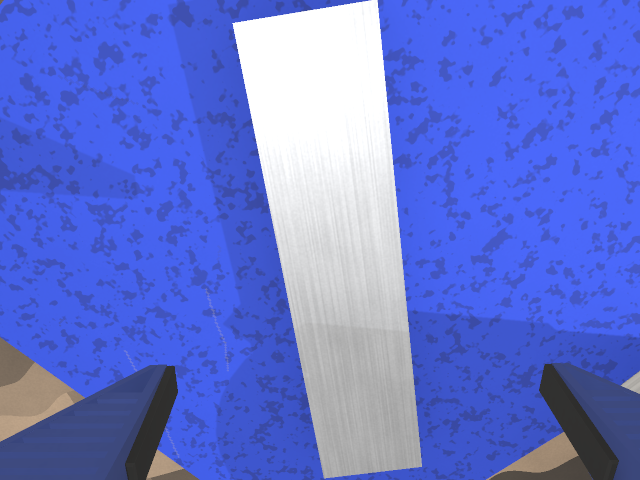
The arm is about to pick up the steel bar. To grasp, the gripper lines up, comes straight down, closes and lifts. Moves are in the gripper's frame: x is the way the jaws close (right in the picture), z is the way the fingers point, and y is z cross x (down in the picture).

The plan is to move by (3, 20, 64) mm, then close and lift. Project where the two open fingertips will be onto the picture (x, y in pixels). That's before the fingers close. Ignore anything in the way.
(242, 299) and (458, 299)

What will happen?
It's held firmly, and lifts cleanly.

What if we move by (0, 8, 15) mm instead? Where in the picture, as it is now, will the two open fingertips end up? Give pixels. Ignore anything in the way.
(197, 362) and (507, 361)

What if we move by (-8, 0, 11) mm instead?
(150, 344) and (479, 343)

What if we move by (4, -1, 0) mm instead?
(199, 372) and (565, 370)
